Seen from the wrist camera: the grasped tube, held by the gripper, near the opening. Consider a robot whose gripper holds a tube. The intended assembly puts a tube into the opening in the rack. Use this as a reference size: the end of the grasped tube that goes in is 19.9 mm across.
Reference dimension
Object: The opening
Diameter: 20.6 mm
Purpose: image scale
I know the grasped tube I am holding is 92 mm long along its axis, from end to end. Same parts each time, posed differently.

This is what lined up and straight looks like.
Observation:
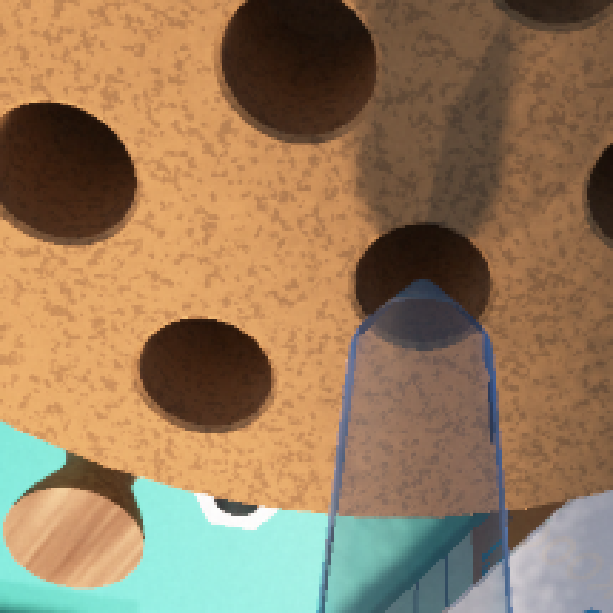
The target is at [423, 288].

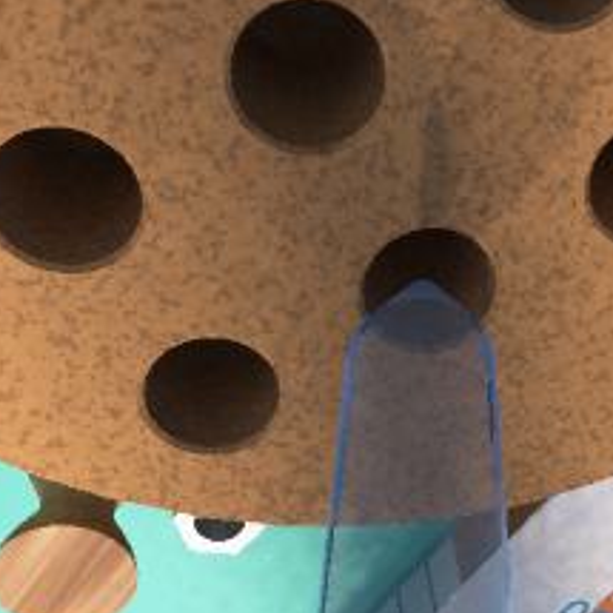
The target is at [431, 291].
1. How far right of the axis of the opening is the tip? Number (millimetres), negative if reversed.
-1

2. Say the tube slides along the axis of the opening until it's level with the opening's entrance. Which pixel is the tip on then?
[420, 283]

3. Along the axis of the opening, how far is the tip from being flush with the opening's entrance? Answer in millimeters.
3 mm

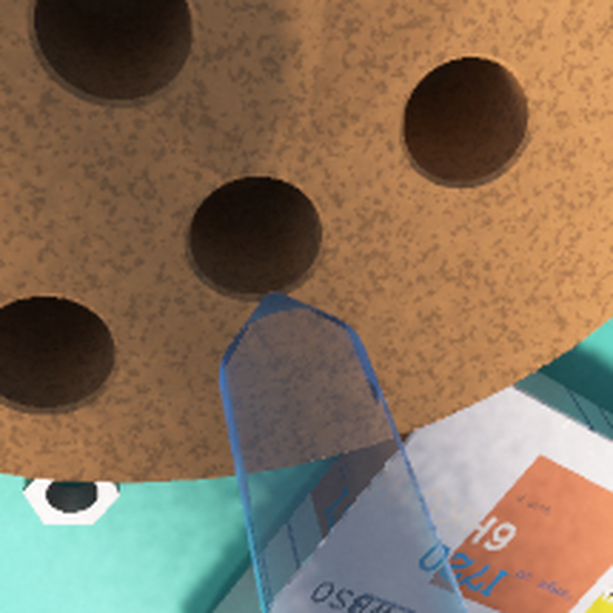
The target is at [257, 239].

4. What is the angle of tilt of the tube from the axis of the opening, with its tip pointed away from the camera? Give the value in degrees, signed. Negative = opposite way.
0

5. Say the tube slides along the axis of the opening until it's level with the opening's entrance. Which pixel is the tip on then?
[260, 255]

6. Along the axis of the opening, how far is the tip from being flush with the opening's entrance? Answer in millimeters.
17 mm

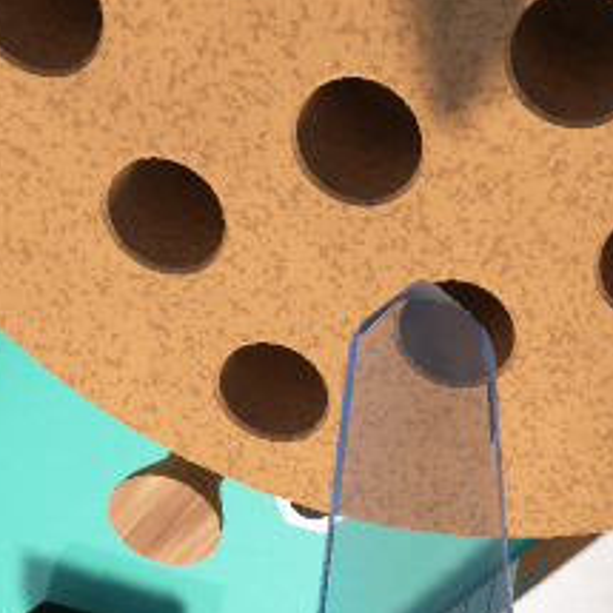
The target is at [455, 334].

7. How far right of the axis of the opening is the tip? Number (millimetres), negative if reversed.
-7

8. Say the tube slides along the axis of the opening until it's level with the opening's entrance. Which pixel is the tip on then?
[447, 231]

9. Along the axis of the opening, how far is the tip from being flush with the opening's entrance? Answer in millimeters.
22 mm

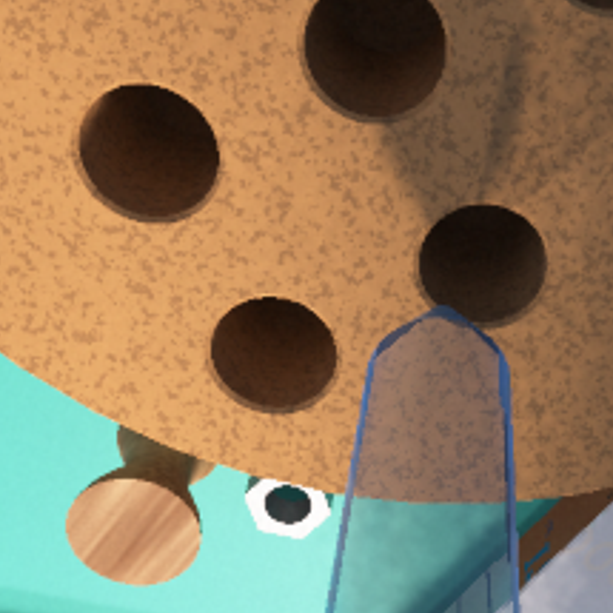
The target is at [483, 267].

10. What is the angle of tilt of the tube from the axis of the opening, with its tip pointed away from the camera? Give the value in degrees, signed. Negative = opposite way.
-2

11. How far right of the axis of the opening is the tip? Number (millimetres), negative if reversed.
-7

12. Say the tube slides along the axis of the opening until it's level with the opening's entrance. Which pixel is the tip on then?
[442, 287]

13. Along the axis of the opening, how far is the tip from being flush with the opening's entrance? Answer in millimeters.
12 mm

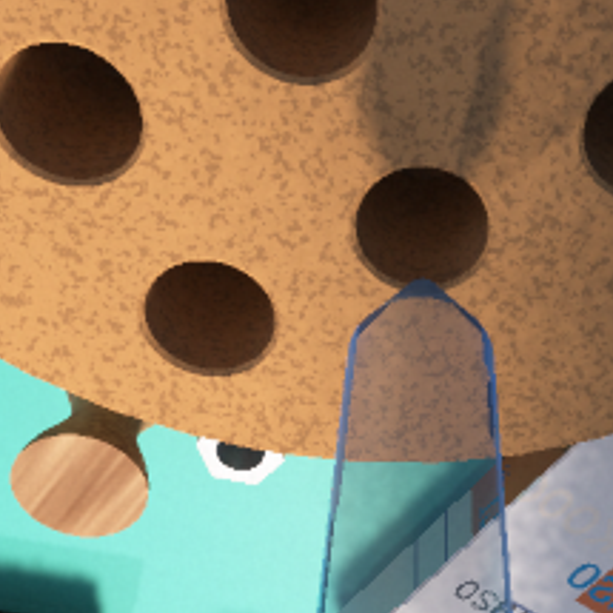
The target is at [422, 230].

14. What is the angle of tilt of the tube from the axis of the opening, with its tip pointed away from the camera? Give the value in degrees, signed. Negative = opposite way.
0

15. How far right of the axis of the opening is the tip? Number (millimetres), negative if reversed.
0

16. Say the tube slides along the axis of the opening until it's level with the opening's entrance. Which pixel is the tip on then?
[423, 260]

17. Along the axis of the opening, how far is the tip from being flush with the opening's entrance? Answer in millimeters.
10 mm
